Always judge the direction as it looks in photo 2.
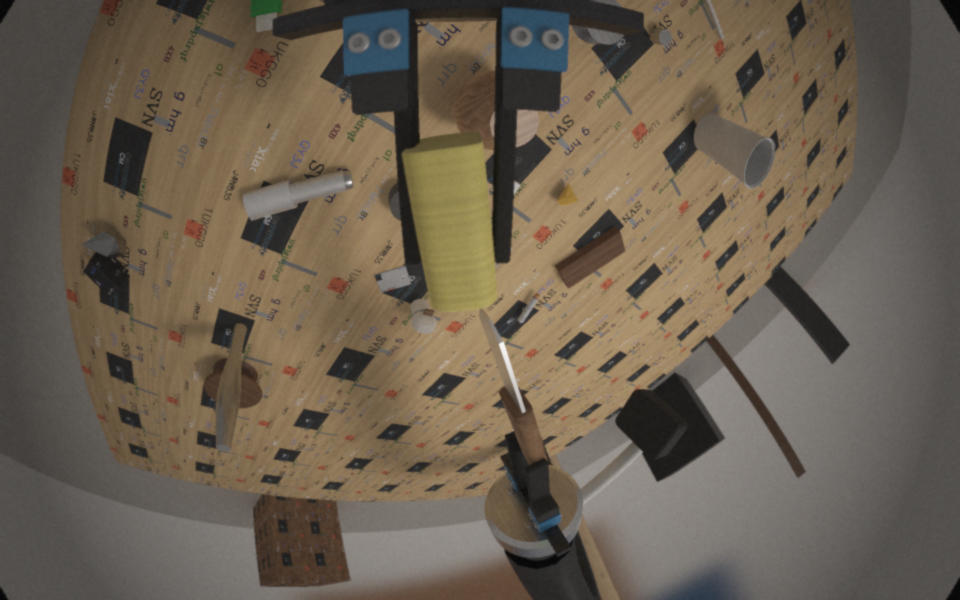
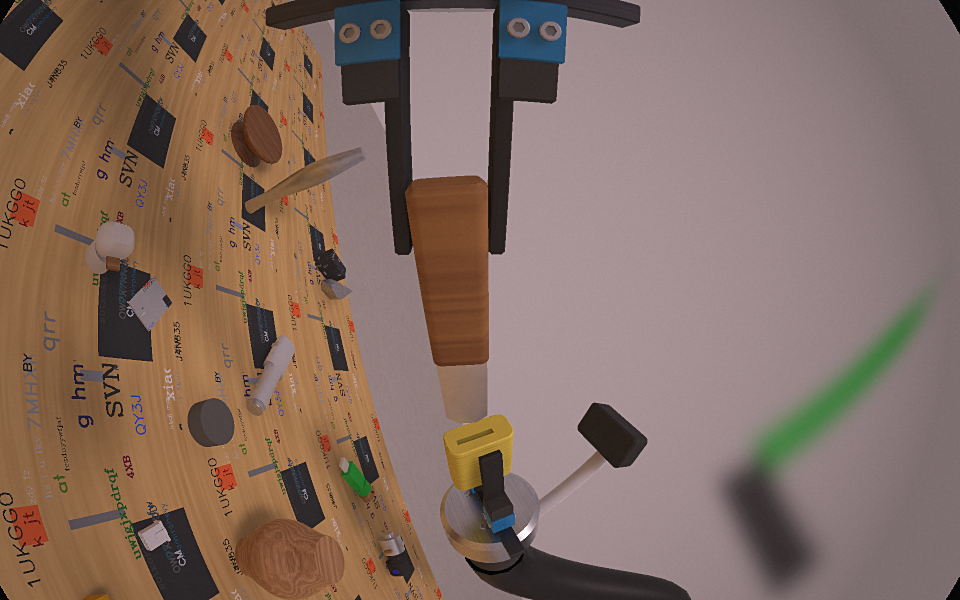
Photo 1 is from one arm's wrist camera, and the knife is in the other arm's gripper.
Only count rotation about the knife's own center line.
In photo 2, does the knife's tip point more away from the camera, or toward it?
Away
